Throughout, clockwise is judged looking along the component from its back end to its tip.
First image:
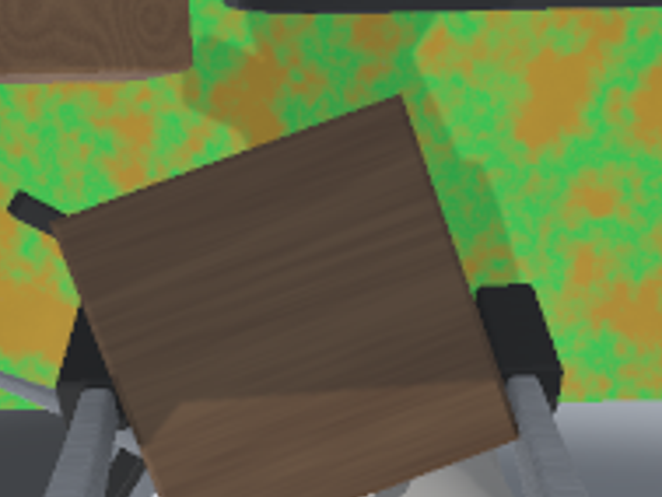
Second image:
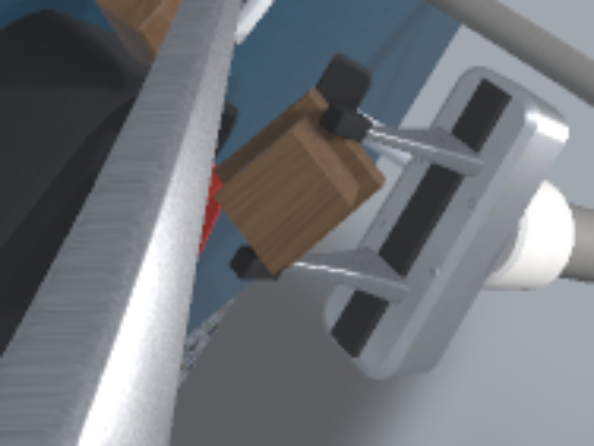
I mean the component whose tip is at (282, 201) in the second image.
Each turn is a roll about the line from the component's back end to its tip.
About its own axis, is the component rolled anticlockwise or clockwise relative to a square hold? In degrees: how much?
Anticlockwise, 19 deg
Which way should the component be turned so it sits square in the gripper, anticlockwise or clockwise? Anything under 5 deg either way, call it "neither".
Clockwise
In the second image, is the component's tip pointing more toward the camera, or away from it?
Toward
